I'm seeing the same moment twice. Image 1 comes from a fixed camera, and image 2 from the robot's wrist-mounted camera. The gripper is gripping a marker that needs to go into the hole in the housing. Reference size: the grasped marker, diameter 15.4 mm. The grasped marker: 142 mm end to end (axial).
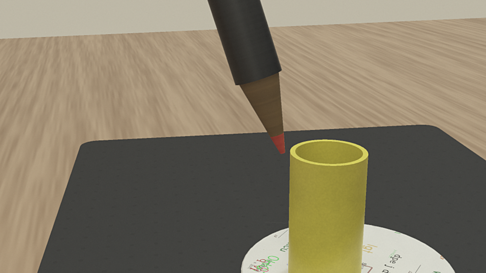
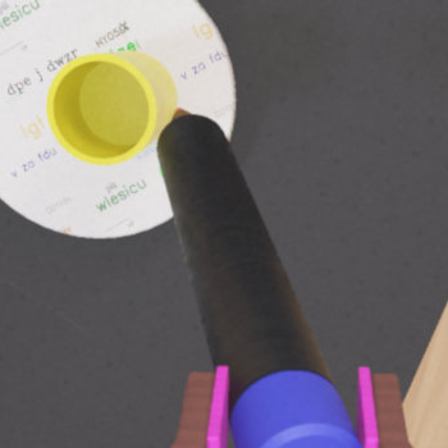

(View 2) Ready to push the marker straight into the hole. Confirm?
Not yet. Tilt the marker's tail end 12° left and 15° toward the top of the picture, pivoting on its leading end. Shift the marker 18.6 mm left. Then slide it straight in.
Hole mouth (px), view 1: (328,151)
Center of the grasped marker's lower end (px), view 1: (282,152)
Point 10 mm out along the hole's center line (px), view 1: (329,123)
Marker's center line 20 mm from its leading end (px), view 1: (263,94)
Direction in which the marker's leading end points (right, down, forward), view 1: [0.31, 0.93, 0.18]
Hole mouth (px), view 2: (101,110)
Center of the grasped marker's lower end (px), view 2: (179,110)
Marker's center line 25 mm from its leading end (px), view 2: (192,147)
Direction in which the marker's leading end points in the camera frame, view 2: [-0.22, -0.50, 0.84]
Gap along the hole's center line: 3.1 mm
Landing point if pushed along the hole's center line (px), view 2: (180,109)
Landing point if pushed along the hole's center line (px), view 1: (282,162)

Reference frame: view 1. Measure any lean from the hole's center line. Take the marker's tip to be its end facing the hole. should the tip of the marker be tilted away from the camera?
yes
